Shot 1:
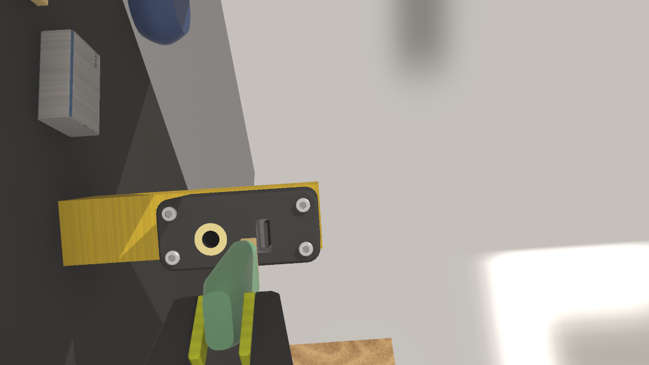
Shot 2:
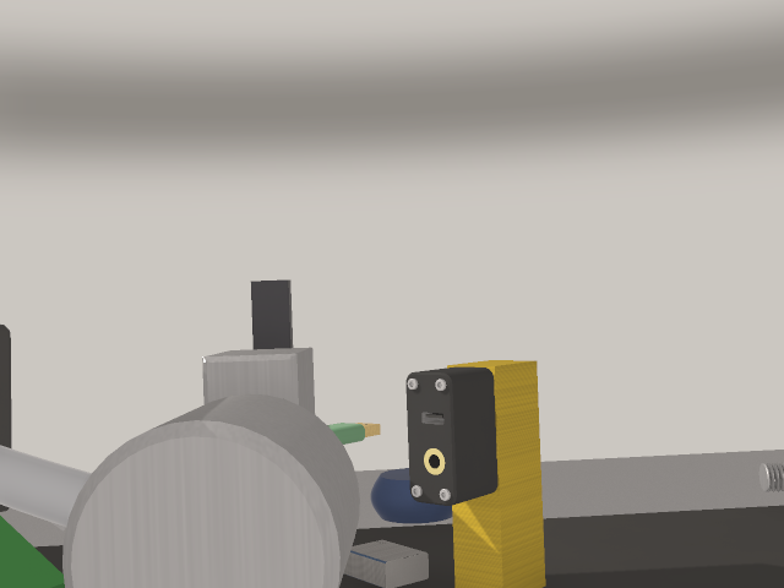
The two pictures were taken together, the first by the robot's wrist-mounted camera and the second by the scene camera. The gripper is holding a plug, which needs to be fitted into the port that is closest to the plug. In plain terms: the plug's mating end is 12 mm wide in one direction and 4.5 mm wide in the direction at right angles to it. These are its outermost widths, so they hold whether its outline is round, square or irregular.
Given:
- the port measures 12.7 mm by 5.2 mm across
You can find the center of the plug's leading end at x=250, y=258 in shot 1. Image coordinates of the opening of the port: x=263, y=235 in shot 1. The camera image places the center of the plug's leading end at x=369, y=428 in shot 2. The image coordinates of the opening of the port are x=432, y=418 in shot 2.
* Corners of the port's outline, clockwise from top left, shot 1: x=255, y=219, x=269, y=218, x=271, y=252, x=257, y=253
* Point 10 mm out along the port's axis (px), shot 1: x=260, y=239
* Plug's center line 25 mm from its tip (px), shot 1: x=237, y=282
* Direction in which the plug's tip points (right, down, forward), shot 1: [-0.03, -0.08, 1.00]
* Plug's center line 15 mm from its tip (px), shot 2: x=347, y=432
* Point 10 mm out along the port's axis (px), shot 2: x=419, y=420
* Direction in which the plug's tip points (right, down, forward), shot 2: [0.61, 0.00, 0.79]
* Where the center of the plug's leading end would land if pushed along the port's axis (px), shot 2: x=433, y=416
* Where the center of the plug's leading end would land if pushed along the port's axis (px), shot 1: x=265, y=236

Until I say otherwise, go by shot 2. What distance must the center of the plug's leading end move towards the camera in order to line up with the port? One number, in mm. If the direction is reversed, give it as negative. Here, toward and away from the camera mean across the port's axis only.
-0.6

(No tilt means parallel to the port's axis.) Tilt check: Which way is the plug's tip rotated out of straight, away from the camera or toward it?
The tip is rotated 3° away from the camera.
